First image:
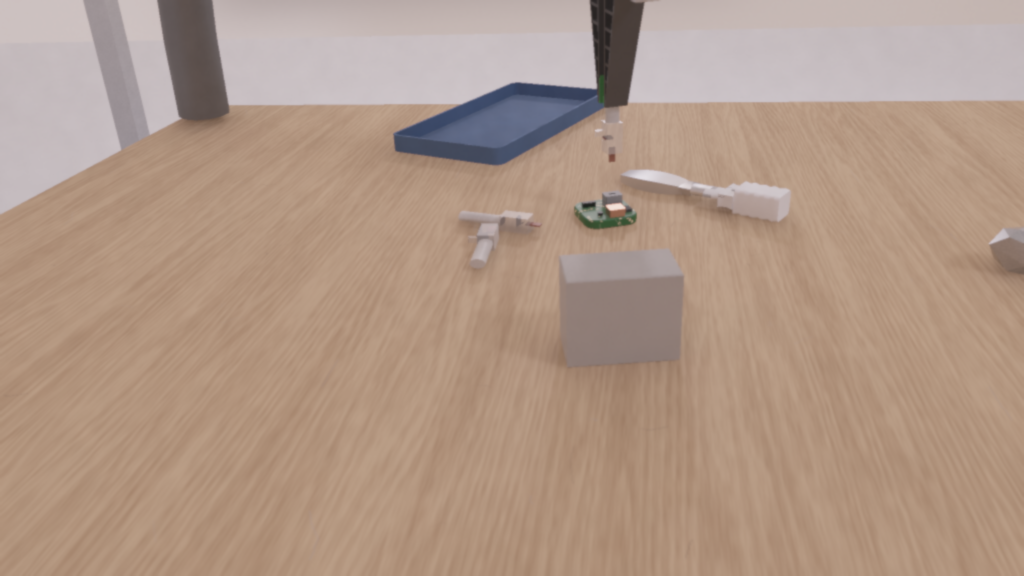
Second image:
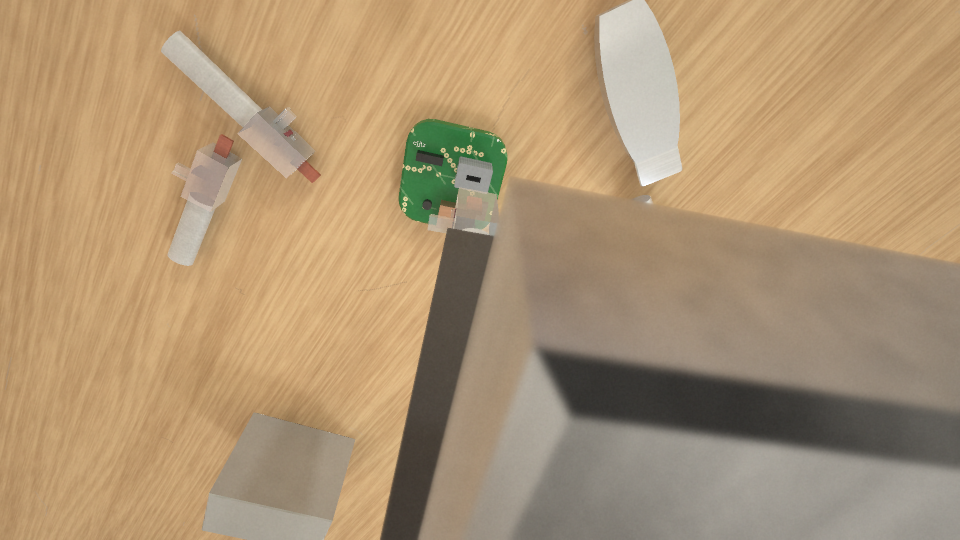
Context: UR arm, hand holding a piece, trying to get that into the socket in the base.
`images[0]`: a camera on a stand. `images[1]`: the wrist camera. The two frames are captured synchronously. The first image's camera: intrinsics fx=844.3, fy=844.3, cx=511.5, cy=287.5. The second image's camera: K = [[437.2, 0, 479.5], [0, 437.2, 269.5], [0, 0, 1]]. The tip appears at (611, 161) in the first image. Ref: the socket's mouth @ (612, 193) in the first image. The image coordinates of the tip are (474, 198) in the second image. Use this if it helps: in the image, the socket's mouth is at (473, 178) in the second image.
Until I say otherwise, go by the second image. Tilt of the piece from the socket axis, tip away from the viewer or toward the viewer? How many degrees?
0 degrees

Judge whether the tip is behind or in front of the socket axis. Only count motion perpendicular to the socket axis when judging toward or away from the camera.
In front

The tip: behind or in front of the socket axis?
In front

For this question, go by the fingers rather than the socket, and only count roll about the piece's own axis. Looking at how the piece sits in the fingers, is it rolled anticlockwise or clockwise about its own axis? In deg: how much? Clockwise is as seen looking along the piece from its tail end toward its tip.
0 degrees
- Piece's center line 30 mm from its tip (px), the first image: (612, 117)
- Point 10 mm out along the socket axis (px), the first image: (612, 179)
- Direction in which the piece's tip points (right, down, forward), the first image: [0.04, 0.90, 0.44]
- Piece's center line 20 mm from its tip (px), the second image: (474, 227)
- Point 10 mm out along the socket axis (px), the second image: (473, 188)
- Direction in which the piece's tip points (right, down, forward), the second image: [-0.01, -0.51, 0.86]
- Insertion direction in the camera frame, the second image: [-0.01, -0.51, 0.86]
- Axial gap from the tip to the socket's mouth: 22 mm
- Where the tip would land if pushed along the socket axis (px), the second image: (474, 175)
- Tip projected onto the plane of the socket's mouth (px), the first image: (611, 193)

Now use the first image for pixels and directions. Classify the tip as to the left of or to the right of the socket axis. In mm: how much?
0 mm

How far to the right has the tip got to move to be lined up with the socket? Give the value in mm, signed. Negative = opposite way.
0
